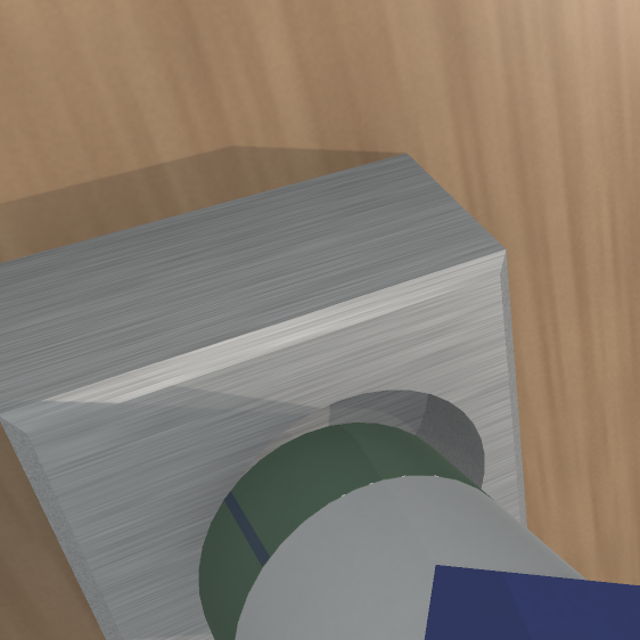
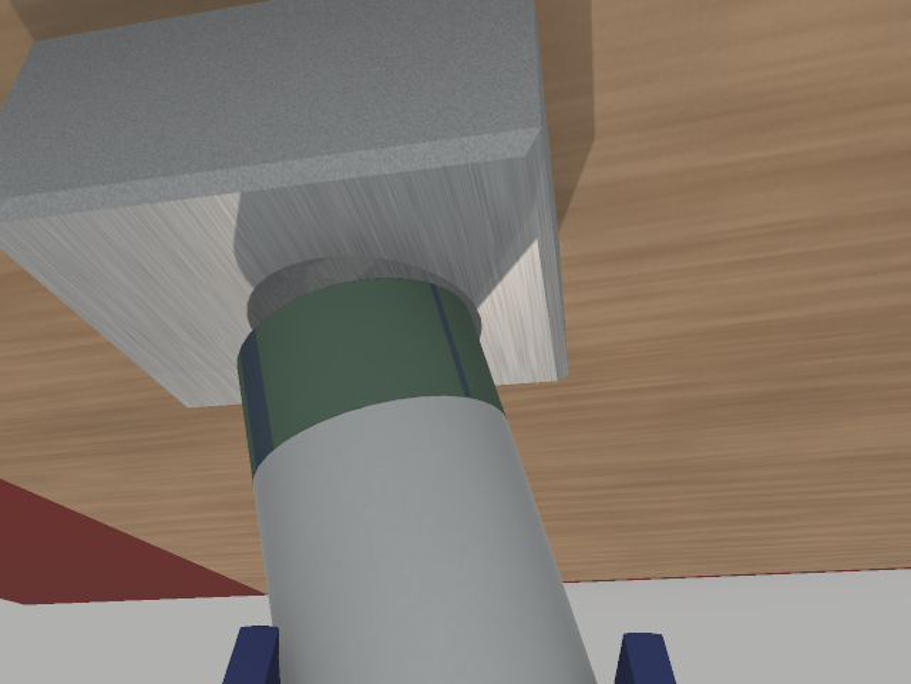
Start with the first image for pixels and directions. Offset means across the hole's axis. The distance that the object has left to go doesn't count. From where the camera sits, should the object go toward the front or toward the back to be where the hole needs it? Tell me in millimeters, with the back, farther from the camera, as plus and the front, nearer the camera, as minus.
+1.9 mm
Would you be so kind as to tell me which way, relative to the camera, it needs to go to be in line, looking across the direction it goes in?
Away from the camera
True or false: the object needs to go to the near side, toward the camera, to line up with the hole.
False
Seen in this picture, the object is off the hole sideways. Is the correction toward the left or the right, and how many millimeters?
Toward the right, 4.8 mm
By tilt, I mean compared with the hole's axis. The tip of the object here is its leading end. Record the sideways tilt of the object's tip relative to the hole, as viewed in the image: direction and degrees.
Left, 6°
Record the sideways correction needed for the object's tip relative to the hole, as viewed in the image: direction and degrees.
Right, 6°
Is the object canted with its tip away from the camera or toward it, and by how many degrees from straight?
Tip away from the camera, 15°
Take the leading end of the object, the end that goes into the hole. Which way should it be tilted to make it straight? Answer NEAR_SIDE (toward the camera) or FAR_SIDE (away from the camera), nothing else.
NEAR_SIDE
